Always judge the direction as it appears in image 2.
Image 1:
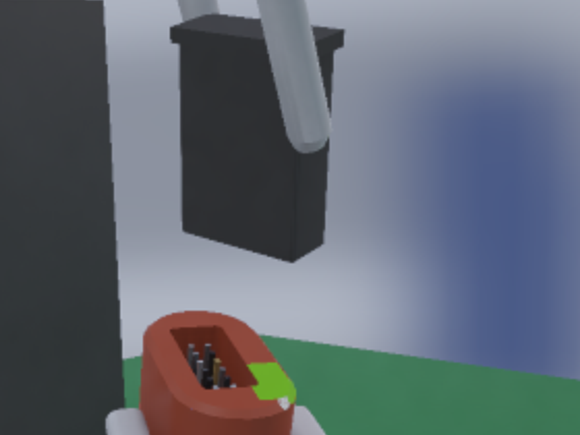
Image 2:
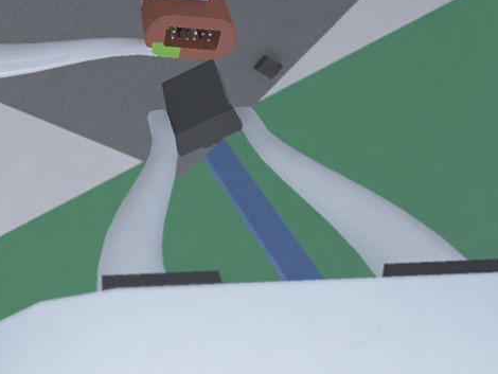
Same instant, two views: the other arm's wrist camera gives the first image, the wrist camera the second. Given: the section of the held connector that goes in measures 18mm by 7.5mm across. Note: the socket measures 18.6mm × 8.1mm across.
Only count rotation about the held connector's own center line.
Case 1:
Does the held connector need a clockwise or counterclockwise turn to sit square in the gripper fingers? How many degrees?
Clockwise, 28.4°
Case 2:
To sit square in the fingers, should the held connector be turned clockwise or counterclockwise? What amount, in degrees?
Clockwise, 28.4°
